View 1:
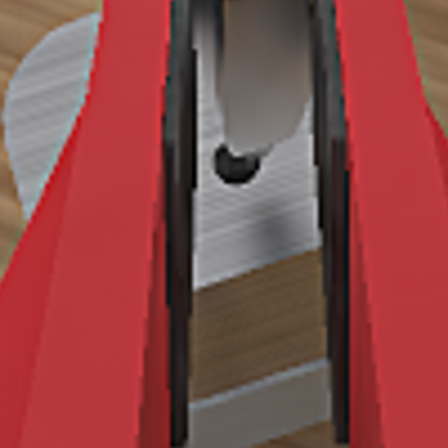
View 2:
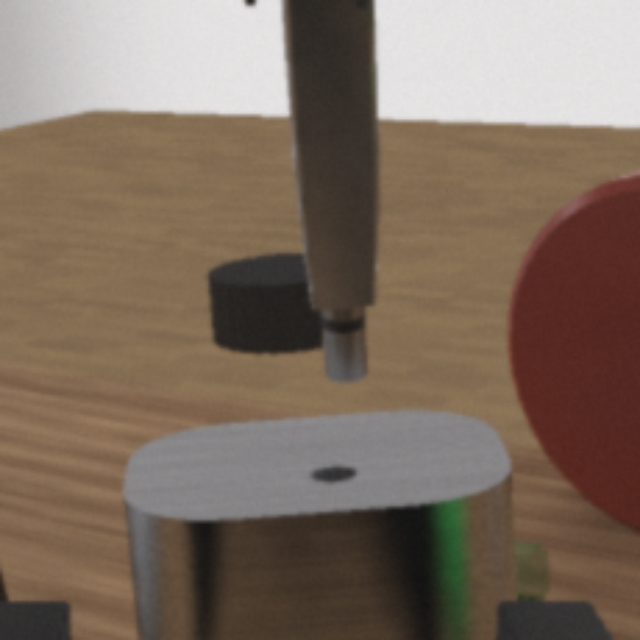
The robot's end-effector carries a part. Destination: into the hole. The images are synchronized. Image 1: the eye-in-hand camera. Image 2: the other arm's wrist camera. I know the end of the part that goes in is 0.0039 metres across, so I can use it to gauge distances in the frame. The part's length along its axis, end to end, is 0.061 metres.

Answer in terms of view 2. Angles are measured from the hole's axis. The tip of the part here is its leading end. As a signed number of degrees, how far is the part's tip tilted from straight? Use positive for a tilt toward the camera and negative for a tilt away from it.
-11°

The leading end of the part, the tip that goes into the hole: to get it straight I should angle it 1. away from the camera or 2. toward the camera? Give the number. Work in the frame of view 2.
2

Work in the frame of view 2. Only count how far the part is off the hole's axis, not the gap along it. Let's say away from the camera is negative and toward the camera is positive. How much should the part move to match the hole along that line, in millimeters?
-2.3 mm

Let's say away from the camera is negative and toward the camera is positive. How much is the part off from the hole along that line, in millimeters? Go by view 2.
+2.3 mm

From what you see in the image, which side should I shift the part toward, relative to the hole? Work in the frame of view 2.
The left

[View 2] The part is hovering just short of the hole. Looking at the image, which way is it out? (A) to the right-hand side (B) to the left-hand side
A

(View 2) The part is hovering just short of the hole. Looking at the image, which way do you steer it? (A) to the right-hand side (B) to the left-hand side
B
